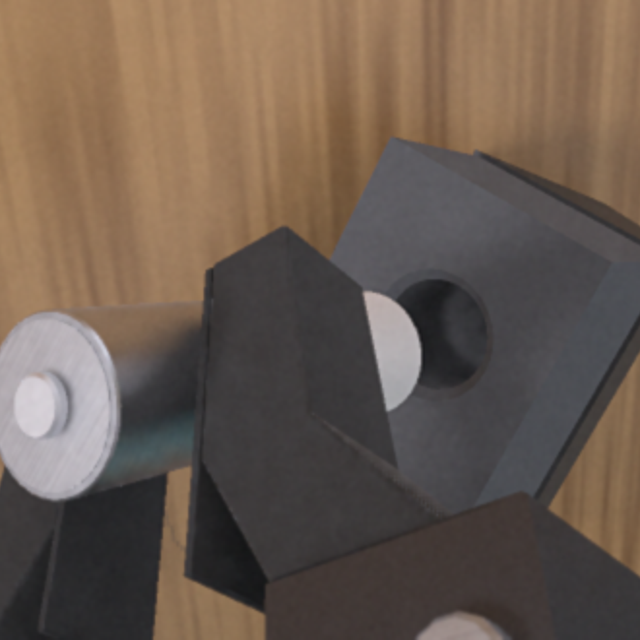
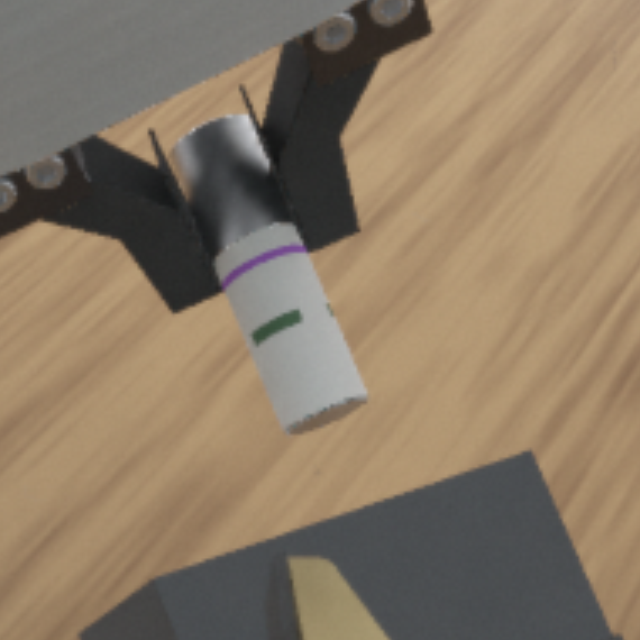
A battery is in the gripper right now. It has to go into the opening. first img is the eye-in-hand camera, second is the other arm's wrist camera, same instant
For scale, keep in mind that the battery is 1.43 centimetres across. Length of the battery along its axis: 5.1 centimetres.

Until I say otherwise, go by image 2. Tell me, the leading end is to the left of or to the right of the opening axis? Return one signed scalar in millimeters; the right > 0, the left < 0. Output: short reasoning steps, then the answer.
Leading end at (326,417), opening at (372,517)
Gap along the axis ≈ 17.4 mm
Pushed straight in, it lands at (369,518)
Its miss has a component of 3.5 px to the left
Scale that way ≈ 6.51 px/mm
Offset = 3.5 / 6.51 = 0.5 mm
Answer: -0.5
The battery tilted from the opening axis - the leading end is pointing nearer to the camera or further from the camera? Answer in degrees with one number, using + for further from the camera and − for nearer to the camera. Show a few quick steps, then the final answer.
Leading end at (326,417)
50 mm back along its center line: (208,137)
If it were straight, that would be at (208,137)
The difference has a component of 0.0 px further from the camera
At about 2.24 px/mm, that's 0.0 / 2.24 = 0.0 mm
Its back end leans asin(0.0 / 50) = 0° that way
Answer: 0
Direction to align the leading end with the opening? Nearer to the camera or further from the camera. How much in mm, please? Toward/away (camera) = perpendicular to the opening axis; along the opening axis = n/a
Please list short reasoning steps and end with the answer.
Image 2: leading end at (326,417), opening at (372,517)
Image 1: leading end at (367,352), opening at (431,334)
Let g be the gap along the axis, d the offset away from image 2's camera, and s the offset to the right in image 2
s ≈ -0.5 mm
In image 2 it looks 17.4 mm out along the axis: 0.99 g - 0.1 d = 17.4
In image 1 it looks 1.0 mm across the axis (down is positive): -0.96 d - 0.28 s = 1.0
Solving: g = 17.5 mm, d = -0.9 mm
Answer: Further, 0.9 mm
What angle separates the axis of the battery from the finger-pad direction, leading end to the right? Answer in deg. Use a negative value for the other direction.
1
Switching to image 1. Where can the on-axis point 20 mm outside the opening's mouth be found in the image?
(357,345)
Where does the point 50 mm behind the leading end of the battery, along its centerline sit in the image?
(47,404)
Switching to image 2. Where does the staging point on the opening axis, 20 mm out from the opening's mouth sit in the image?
(324,402)
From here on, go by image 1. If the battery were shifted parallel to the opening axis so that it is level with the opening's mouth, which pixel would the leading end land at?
(430,341)
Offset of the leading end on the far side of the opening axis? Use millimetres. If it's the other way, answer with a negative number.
0.3
